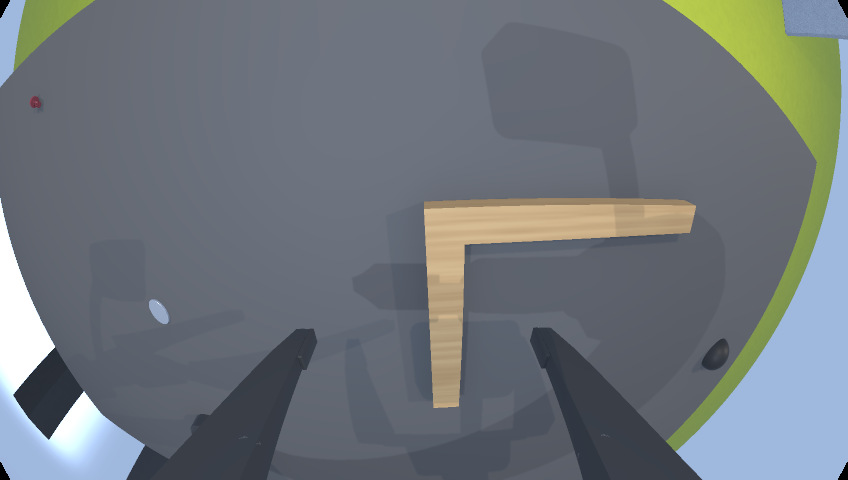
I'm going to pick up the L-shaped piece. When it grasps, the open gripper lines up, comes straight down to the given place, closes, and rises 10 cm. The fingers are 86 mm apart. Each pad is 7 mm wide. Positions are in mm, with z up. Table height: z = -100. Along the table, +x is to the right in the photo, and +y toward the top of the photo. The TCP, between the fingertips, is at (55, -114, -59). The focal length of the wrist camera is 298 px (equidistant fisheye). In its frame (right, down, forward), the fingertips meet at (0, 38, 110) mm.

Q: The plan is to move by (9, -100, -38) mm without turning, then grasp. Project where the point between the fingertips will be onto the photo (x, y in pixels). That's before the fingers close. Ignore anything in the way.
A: (436, 404)

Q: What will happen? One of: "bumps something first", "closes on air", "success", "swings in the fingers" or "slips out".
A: closes on air

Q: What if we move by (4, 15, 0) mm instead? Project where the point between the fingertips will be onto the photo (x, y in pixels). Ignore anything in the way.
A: (433, 308)

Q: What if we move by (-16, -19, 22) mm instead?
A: (381, 413)
